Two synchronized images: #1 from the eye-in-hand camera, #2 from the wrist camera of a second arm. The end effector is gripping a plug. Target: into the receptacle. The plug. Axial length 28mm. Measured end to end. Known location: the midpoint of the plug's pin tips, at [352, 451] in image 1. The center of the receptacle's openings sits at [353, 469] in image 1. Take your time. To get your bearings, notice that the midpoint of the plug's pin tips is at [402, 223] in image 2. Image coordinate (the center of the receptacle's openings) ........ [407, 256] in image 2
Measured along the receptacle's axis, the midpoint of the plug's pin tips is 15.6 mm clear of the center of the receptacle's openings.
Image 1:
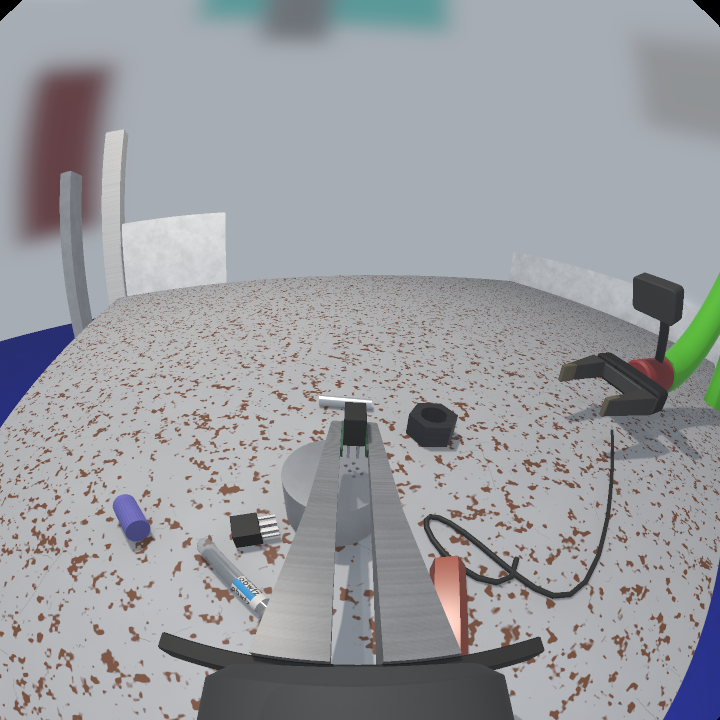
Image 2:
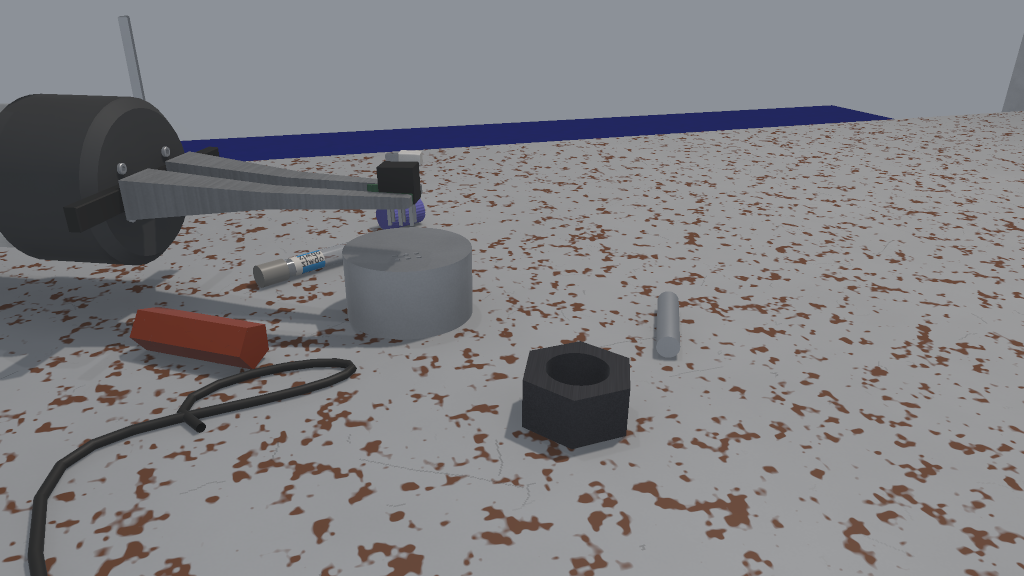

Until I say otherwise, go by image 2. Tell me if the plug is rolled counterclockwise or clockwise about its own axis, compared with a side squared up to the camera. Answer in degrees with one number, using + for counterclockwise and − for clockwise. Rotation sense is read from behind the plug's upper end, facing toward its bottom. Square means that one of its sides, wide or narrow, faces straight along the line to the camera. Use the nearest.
-17

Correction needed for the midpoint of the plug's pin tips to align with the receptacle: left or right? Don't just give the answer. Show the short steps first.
Bottom at [402, 223], receptacle at [407, 256]
Gap along the axis ≈ 15.6 mm
Pushed straight in, it lands at [404, 255]
Its miss has a component of 2.6 px left
Scale that way ≈ 2.17 px/mm
Offset = 2.6 / 2.17 = 1.2 mm
Answer: right

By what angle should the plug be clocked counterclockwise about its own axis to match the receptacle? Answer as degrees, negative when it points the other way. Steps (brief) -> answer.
Across its bottom, its midline runs from [390, 223] to [415, 223]
Matched to the receptacle, that would run from [390, 225] to [415, 221]
So it's rolled about 28° clockwise
Answer: 28
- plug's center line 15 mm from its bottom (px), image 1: [354, 430]
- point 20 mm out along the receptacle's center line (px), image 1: [355, 443]
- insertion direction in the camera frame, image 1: [-0.06, 0.90, 0.43]
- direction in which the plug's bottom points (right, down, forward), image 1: [-0.06, 0.89, 0.46]
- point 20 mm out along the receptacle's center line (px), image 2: [404, 215]
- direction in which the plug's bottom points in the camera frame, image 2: [0.02, 0.92, 0.40]
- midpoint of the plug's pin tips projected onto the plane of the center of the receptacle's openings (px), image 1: [351, 471]

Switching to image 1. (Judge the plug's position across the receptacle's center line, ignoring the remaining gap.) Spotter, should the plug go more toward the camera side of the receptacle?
No

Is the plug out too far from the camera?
No

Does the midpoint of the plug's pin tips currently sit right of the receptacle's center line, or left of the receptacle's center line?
left
